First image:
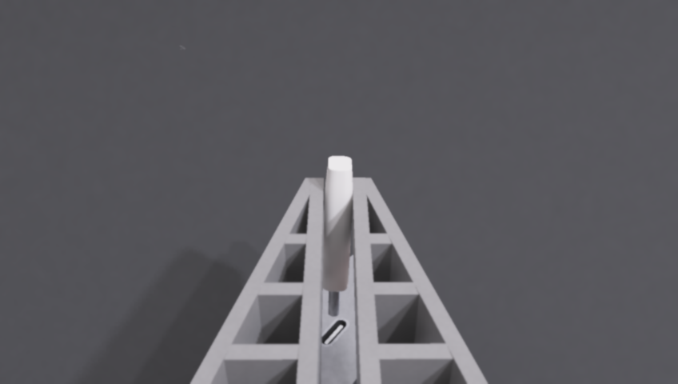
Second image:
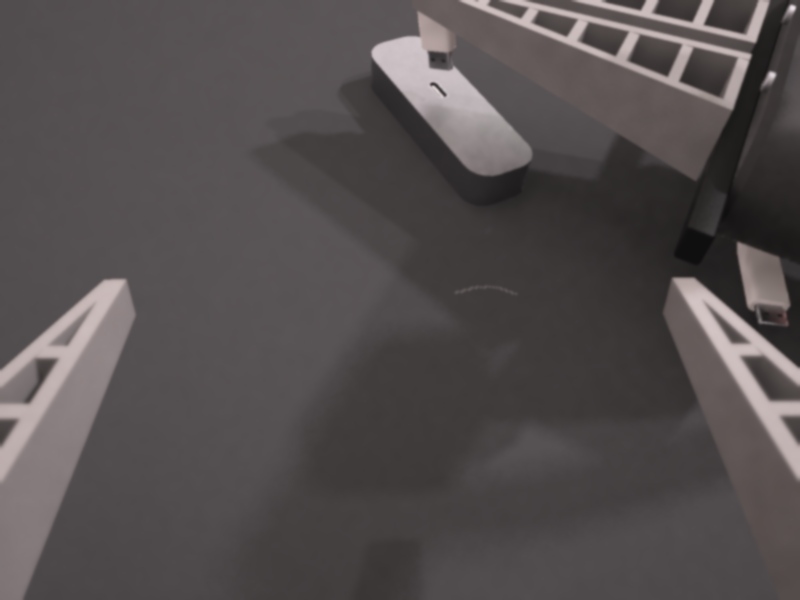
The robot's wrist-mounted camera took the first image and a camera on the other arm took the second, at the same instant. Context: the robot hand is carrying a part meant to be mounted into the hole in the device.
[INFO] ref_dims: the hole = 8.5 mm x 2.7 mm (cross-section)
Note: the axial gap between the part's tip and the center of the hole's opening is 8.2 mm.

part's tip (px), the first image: (333, 307)
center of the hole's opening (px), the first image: (333, 332)
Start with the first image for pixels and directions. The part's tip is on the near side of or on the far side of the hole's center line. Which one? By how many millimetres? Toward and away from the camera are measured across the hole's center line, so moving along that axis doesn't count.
0.0 mm
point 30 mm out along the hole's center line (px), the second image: (449, 4)
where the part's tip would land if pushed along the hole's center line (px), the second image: (438, 89)
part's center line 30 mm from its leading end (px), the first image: (339, 182)
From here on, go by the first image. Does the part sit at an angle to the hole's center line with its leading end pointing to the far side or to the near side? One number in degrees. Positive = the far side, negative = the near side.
-13.8
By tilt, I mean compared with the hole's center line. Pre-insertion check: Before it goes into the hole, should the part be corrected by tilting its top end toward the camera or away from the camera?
Its top end should be tilted 13.8° toward the camera.
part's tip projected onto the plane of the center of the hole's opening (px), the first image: (333, 332)
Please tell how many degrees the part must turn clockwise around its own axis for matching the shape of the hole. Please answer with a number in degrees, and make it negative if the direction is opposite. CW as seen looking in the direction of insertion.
34.6
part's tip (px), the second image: (440, 68)
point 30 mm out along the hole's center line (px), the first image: (332, 231)
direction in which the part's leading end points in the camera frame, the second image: [0.13, 0.72, 0.69]
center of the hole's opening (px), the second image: (438, 89)
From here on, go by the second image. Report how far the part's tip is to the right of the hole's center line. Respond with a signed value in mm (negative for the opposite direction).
0.0
